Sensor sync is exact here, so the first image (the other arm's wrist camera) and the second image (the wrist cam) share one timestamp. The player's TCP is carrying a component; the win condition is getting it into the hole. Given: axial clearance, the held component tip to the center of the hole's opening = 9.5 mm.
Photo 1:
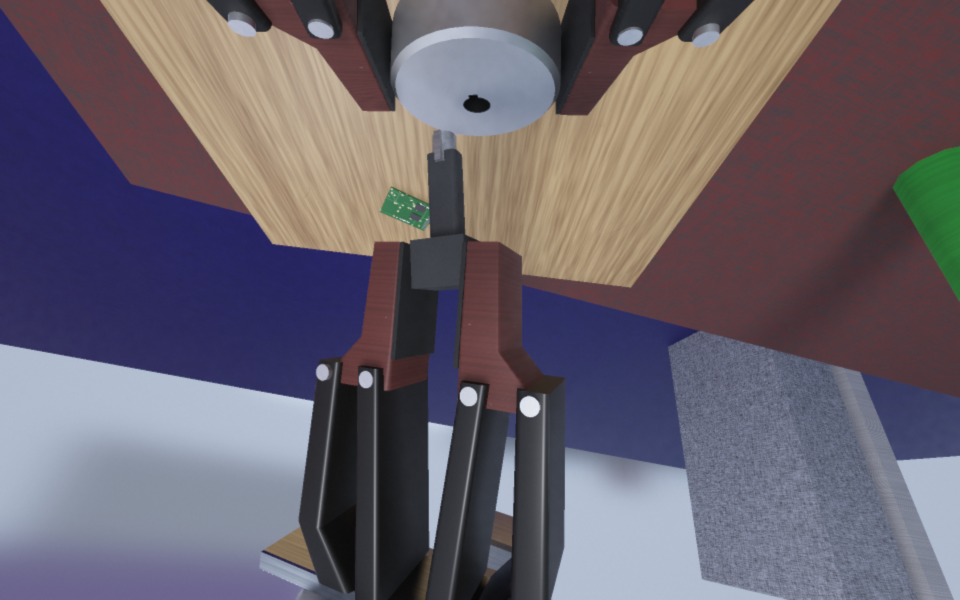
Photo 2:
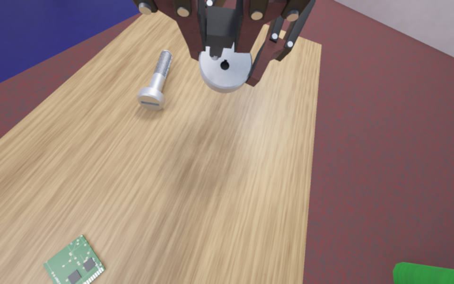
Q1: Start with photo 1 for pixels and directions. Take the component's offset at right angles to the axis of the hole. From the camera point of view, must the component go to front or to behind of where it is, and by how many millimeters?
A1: To front, 1.1 mm
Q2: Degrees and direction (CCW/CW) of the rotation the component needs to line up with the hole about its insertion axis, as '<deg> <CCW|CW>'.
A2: 8 CW
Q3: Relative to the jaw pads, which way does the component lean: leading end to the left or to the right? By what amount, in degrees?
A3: left, 6°
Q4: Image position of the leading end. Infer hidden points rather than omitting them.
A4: x=443, y=136
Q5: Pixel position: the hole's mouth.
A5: x=476, y=105
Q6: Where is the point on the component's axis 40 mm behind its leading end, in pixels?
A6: x=449, y=270
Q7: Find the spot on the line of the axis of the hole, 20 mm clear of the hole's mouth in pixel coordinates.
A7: x=475, y=171
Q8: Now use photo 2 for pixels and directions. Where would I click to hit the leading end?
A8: x=214, y=56
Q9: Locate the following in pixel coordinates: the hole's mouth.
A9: x=224, y=65
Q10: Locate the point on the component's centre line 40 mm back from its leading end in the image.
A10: x=220, y=27
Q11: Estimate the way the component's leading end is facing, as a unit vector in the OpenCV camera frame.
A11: [-0.15, -0.06, 0.99]
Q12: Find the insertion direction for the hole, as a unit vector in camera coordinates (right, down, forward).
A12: [-0.10, -0.01, 1.00]
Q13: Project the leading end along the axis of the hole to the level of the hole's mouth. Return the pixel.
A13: x=214, y=61
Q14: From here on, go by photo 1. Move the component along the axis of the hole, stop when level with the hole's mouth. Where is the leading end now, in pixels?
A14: x=444, y=105
